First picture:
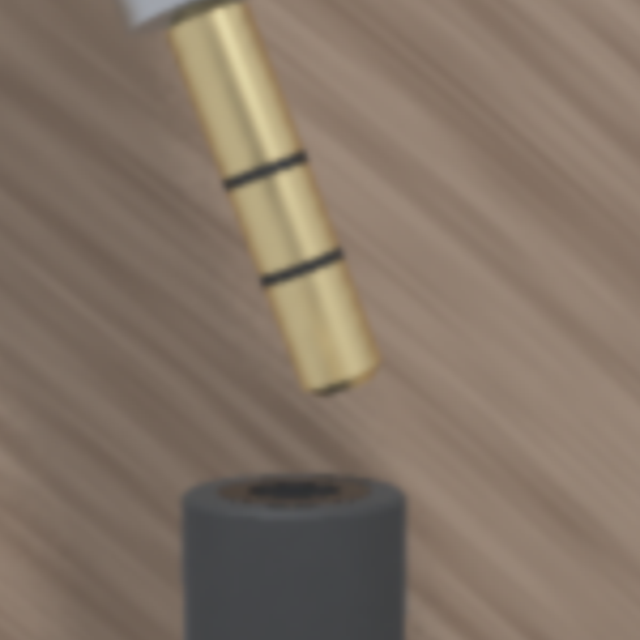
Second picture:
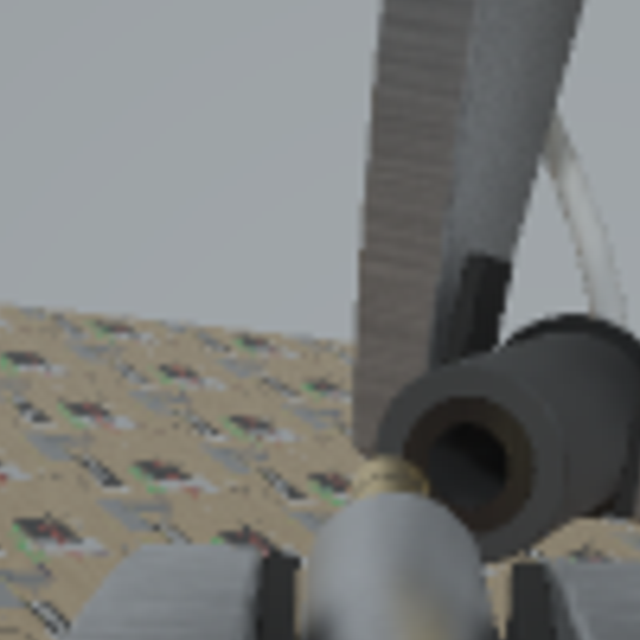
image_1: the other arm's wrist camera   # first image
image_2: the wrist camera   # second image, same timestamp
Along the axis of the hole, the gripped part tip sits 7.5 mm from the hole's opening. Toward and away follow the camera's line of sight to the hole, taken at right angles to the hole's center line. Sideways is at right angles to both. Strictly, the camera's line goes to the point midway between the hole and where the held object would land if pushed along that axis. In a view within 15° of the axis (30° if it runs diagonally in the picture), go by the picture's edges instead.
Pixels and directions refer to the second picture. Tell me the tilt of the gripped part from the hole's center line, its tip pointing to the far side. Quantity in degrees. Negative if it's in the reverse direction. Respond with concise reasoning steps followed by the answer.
Tip at [388, 494]
30 mm back along its center line: [393, 579]
If it were straight, that would be at [233, 565]
The difference has a component of 127.6 px to the near side
At about 13.91 px/mm, that's 127.6 / 13.91 = 9.2 mm
Its rear end leans asin(9.2 / 30) = 18° that way, so its tip points to the far side
=> 18

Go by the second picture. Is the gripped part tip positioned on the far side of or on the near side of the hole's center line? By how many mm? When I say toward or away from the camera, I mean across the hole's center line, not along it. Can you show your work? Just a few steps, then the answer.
The second picture: tip at [388, 494], hole at [468, 465]
The first picture: tip at [346, 385], hole at [294, 491]
Let g be the gap along the axis, d the offset away from the second picture's camera, and s the offset downward in the second picture
s ≈ -0.6 mm
In the second picture it looks 6.7 mm out along the axis: 0.34 g + 0.94 d = 6.7
In the first picture it looks 7.8 mm out along the axis: 0.98 g + 0.11 d + 0.14 s = 7.8
Solving: g = 7.6 mm, d = 4.4 mm
=> far side, 4.4 mm
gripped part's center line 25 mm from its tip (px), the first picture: [226, 69]
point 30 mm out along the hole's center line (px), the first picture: [295, 80]
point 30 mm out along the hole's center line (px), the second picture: [333, 528]
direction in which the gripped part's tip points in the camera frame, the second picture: [-0.09, -0.26, 0.96]
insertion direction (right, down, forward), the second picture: [0.26, -0.22, 0.94]
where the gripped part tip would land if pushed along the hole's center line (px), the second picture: [419, 480]
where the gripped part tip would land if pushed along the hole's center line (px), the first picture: [345, 485]

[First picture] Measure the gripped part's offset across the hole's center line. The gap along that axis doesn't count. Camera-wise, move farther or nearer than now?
Nearer

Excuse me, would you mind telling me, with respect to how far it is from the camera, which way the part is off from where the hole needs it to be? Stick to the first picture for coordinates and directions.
Too far from the camera
